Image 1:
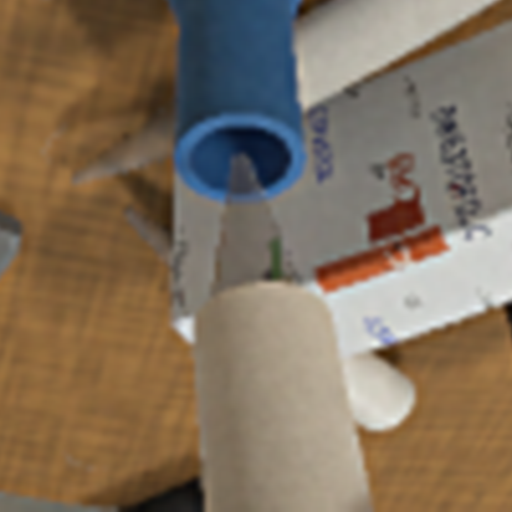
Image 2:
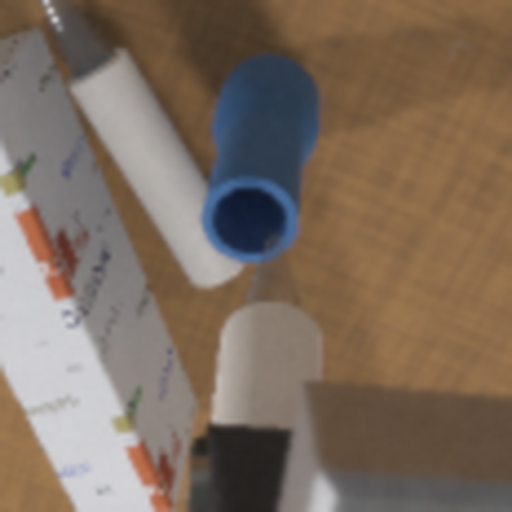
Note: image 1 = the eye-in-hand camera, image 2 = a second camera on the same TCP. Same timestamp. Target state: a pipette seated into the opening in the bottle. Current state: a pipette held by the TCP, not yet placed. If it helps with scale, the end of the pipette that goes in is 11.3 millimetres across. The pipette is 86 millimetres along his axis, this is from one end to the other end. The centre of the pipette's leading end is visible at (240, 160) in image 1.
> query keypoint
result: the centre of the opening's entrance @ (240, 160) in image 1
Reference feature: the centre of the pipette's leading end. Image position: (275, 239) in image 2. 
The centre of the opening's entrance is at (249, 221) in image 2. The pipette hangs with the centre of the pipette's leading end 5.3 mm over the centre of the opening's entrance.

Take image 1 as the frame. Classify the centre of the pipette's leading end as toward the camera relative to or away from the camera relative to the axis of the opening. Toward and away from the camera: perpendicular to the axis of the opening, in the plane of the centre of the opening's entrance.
toward
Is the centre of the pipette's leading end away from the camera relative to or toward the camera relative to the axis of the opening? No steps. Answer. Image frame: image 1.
toward
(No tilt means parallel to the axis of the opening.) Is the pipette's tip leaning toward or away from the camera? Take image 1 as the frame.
It's leaning away from the camera.
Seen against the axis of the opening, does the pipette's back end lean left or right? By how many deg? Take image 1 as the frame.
3 deg right
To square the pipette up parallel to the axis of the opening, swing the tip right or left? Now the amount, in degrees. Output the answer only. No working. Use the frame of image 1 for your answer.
3 deg right
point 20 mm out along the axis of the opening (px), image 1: (244, 267)
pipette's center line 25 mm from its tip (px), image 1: (258, 297)
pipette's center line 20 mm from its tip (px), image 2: (273, 305)
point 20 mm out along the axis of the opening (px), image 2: (239, 277)
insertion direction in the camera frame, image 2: [0.13, -0.62, 0.77]
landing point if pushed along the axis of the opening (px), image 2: (277, 225)
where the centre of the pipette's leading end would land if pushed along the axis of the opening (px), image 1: (239, 134)
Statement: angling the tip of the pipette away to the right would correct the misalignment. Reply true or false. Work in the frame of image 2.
true
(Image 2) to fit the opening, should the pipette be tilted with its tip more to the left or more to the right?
right
